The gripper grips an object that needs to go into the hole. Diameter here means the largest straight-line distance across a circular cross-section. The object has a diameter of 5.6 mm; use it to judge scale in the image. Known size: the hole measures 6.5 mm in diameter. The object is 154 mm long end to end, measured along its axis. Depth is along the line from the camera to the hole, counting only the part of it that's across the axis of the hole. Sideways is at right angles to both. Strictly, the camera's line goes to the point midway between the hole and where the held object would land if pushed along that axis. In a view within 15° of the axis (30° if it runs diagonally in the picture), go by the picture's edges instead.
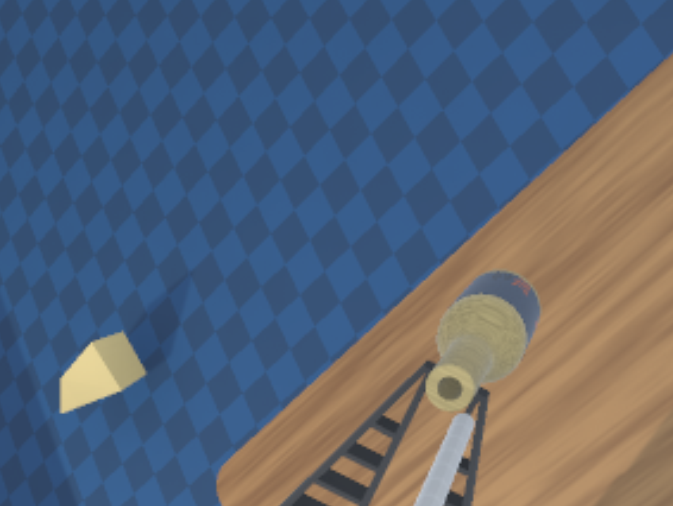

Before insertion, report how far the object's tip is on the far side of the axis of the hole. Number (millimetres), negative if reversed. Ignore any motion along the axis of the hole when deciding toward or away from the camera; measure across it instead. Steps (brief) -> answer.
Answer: Tip at [463, 423], hole at [449, 388]
Gap along the axis ≈ 1.8 mm
Pushed straight in, it lands at [464, 421]
Its miss has a component of 20.5 px to the far side
Scale that way ≈ 3.64 px/mm
Offset = 20.5 / 3.64 = 5.6 mm
Answer: 5.6
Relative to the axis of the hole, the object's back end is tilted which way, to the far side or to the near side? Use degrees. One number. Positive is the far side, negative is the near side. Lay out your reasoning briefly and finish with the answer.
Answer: If it were straight, the object would be seen about 21° from end-on
It's seen about 20° from end-on
Its back end leans 21 - 20 = 1° to the near side, so its tip points to the far side
Answer: -1
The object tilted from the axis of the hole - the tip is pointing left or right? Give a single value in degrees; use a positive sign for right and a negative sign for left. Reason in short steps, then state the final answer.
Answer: Tip at [463, 423]
50 mm back along its center line: [431, 497]
If it were straight, that would be at [422, 499]
The difference has a component of 7.7 px right
At about 4.74 px/mm, that's 7.7 / 4.74 = 1.6 mm
Its back end leans asin(1.6 / 50) = 2° that way, so its tip points left
Answer: -2
